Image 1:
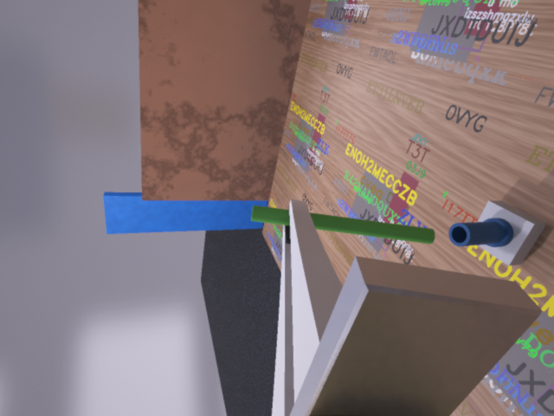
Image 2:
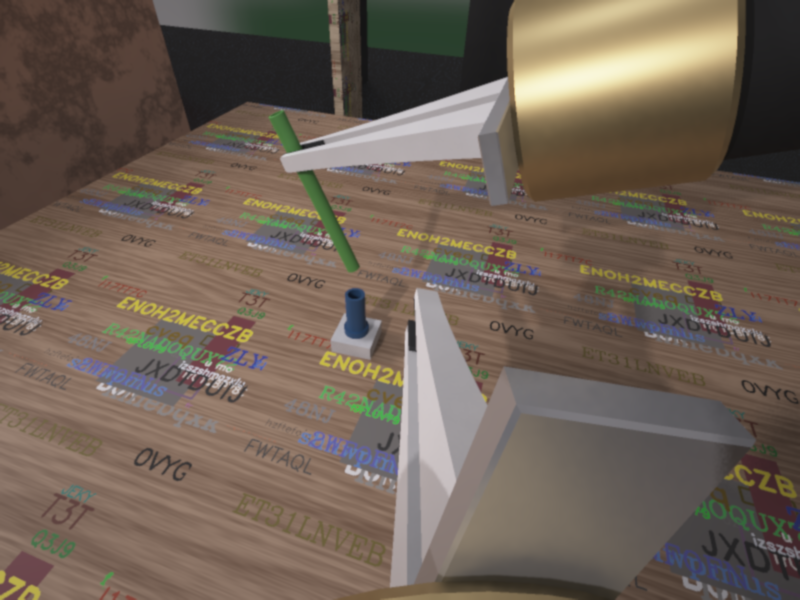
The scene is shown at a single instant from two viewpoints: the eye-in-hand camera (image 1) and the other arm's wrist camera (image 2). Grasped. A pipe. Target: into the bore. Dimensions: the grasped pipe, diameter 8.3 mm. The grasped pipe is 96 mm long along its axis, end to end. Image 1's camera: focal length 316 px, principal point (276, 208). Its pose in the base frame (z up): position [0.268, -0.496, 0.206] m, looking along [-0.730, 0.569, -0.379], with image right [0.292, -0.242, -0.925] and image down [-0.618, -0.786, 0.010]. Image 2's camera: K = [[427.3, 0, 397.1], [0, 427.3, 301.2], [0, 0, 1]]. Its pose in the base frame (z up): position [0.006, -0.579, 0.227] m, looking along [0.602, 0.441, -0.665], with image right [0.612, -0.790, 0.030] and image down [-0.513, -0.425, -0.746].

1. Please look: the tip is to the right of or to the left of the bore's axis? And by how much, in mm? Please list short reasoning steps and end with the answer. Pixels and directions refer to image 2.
Tip at (353, 268), bore at (354, 294)
Gap along the axis ≈ 21.3 mm
Pushed straight in, it lands at (354, 294)
Its miss has a component of 0.0 px to the right
Scale that way ≈ 1.54 px/mm
Offset = 0.0 / 1.54 = 0.0 mm
Answer: 0.0 mm
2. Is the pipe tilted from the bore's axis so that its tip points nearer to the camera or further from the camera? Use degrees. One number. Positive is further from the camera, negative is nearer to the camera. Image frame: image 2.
-6
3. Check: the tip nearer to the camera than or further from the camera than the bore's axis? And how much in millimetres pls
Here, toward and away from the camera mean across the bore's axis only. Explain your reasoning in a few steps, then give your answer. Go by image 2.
Image 2: tip at (353, 268), bore at (354, 294)
Image 1: tip at (430, 236), bore at (458, 234)
Let g be the gap along the axis, d the offset away from image 2's camera, and s the offset to the right in image 2
s ≈ 0.0 mm
In image 2 it looks 16.1 mm out along the axis: 0.76 g + 0.65 d = 16.1
In image 1 it looks 0.0 mm across the axis (down is positive): -0.96 d + 0.27 s = 0.0
Solving: g = 21.2 mm, d = 0.0 mm
Answer: 0.0 mm
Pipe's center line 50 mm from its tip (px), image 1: (338, 224)
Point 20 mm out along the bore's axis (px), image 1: (432, 236)
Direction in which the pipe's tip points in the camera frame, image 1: [0.99, 0.13, 0.04]
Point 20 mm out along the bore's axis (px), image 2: (353, 269)
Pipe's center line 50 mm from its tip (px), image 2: (317, 197)
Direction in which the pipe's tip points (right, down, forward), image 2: [0.33, 0.74, 0.59]
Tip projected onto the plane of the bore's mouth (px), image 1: (459, 234)
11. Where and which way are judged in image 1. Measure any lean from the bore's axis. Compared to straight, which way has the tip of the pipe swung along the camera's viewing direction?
Toward the camera
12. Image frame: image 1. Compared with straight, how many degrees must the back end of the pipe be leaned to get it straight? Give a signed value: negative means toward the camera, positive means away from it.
-19°
